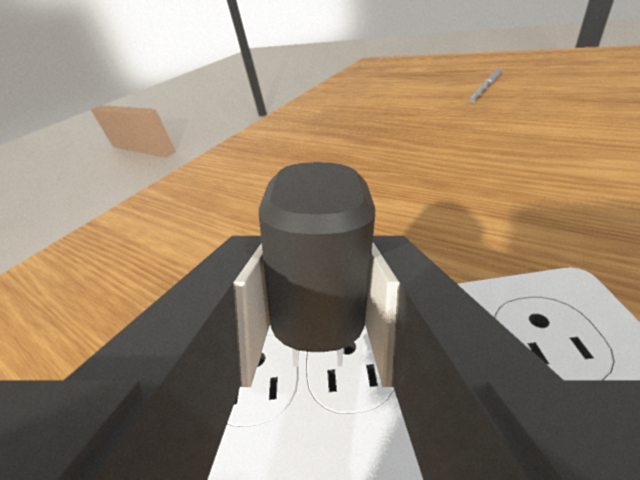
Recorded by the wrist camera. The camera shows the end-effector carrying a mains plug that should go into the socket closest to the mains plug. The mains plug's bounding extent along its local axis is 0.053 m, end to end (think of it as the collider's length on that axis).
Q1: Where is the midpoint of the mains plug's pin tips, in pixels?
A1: [318, 344]

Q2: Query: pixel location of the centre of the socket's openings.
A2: [349, 362]

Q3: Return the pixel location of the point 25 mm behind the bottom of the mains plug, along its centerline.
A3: [317, 280]

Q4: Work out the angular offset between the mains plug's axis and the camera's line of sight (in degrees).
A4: 42

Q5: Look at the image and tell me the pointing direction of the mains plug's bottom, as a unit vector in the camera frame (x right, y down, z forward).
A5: [0.00, 0.86, 0.51]

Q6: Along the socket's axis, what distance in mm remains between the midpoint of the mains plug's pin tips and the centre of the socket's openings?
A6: 11.6 mm

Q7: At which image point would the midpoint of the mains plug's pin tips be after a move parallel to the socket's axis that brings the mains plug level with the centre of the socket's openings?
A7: [323, 364]

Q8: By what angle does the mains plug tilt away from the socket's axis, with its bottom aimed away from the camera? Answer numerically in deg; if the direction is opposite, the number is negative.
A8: -7

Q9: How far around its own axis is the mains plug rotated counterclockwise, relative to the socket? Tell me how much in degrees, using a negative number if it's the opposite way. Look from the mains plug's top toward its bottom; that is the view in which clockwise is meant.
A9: -2

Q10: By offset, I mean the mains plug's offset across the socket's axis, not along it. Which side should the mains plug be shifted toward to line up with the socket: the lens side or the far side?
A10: the lens side

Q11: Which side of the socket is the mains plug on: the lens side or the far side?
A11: the far side

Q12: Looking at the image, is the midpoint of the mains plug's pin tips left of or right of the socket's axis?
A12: Left
